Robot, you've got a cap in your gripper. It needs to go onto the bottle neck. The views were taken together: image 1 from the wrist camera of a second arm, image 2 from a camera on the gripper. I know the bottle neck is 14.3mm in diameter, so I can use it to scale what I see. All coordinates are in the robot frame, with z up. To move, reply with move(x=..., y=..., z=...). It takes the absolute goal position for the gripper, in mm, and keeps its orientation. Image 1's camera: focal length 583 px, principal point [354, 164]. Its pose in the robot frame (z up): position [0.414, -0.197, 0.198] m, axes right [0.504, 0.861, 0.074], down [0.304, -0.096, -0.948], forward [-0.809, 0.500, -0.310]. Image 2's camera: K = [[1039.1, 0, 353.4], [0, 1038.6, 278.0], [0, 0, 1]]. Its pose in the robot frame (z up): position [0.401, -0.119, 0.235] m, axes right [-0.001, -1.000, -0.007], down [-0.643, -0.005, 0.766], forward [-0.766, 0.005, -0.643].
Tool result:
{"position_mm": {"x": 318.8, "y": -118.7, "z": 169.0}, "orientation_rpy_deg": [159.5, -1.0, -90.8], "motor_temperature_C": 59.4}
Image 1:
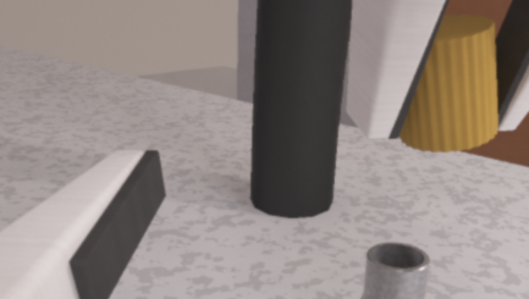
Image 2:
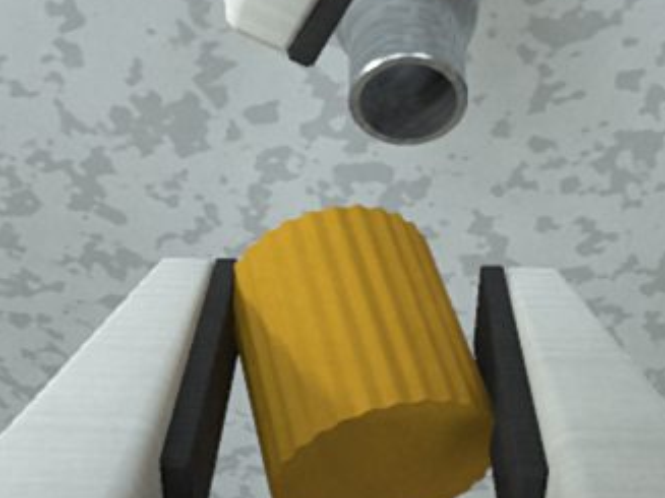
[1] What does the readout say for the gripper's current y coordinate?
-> -118.7 mm

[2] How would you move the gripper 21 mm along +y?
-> move(x=318.8, y=-97.7, z=169.0)

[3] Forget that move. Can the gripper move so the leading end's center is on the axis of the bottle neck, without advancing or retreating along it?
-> move(x=317.6, y=-127.4, z=169.0)
